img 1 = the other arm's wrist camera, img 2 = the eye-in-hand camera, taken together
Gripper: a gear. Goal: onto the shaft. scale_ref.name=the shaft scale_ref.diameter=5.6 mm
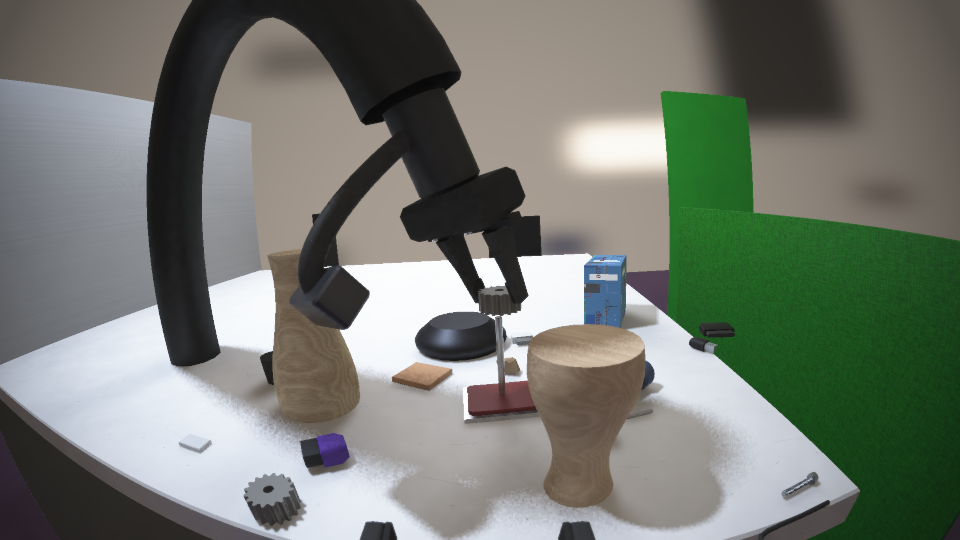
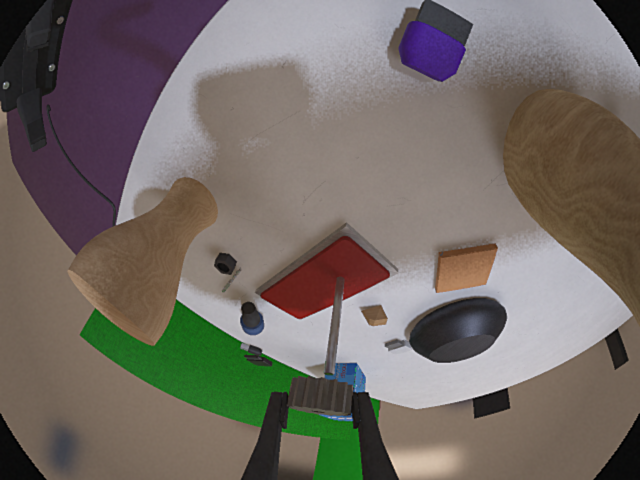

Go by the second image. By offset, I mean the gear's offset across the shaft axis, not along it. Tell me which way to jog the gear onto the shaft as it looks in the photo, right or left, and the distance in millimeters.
Right, 2.3 millimeters
